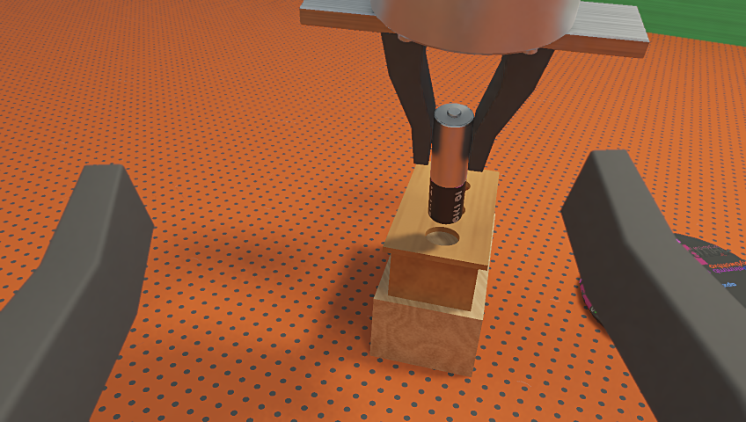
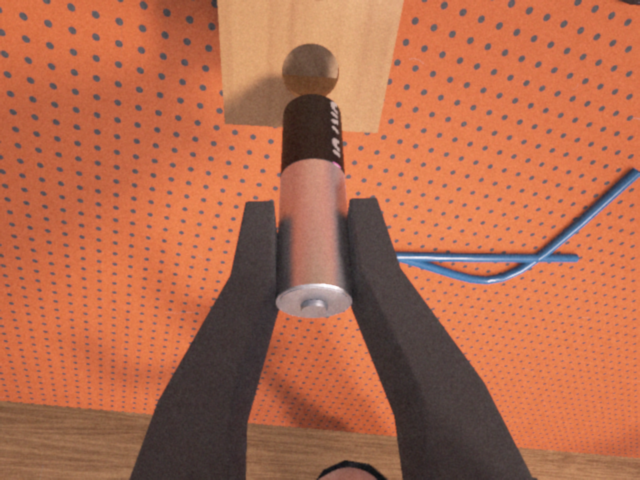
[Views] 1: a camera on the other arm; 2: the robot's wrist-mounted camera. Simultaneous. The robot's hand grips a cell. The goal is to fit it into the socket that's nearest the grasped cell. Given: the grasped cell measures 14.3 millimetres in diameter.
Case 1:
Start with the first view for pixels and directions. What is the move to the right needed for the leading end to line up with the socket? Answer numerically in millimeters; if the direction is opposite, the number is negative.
0.2
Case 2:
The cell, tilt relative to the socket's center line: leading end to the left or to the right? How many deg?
right, 1.8°
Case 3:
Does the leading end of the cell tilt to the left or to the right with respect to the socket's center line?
right
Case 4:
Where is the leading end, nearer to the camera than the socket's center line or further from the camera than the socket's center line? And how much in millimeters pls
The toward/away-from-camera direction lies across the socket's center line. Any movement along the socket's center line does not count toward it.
nearer, 5.0 mm
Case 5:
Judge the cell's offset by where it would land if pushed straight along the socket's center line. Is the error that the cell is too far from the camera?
No
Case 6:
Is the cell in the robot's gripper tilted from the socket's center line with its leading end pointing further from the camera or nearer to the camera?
further
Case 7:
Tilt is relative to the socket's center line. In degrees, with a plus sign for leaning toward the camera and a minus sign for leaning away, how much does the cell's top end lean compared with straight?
+15.3°
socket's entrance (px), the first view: [442, 236]
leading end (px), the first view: [445, 212]
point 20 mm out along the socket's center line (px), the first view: [447, 196]
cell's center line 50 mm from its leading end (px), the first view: [454, 114]
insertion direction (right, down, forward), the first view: [-0.05, 0.86, 0.52]
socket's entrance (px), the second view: [310, 73]
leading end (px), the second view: [312, 116]
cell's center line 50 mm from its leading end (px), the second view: [314, 304]
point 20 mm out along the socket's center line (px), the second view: [314, 106]
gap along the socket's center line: 15.0 mm
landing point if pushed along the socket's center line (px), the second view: [309, 91]
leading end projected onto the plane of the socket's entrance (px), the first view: [441, 242]
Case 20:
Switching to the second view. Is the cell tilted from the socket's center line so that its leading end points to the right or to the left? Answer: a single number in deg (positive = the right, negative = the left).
3.5
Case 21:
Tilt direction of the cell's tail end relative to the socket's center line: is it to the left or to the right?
left
